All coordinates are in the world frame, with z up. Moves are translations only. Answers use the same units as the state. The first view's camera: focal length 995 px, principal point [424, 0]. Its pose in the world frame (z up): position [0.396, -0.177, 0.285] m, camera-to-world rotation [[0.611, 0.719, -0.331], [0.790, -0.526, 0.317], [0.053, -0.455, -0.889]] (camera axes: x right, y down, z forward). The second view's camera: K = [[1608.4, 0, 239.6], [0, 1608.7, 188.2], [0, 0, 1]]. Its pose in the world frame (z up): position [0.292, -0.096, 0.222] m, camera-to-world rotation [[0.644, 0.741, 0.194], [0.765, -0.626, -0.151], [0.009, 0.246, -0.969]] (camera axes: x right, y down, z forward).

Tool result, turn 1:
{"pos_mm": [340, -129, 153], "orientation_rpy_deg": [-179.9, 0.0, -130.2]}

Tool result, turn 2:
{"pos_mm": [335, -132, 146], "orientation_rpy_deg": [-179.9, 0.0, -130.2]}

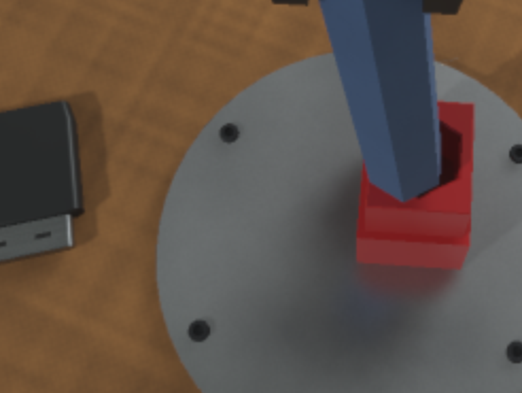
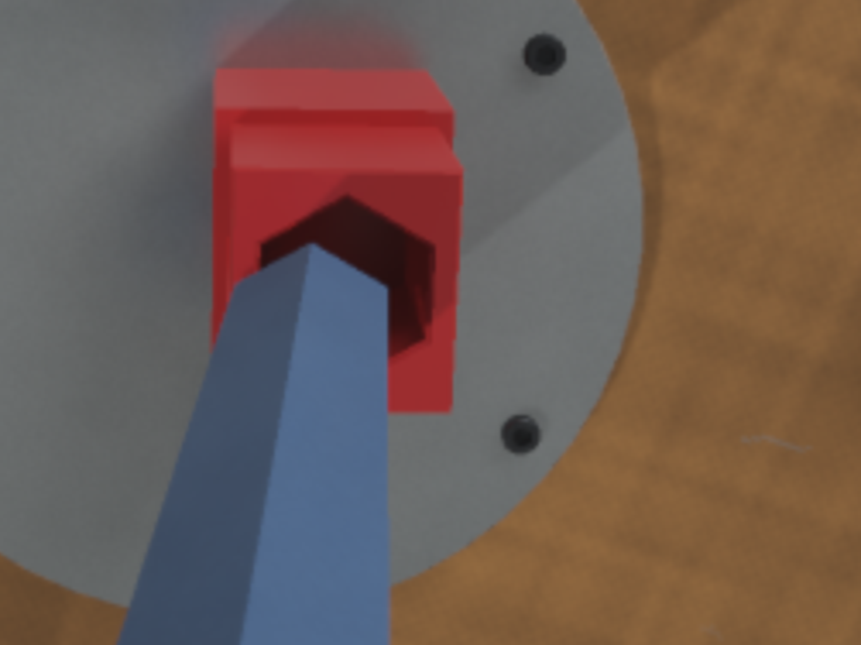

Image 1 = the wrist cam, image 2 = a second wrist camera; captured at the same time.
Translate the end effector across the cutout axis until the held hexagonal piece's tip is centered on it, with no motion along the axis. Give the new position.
[335, -127, 146]

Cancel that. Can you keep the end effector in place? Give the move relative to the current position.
[0, 0, 0]

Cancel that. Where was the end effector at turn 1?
[340, -129, 153]
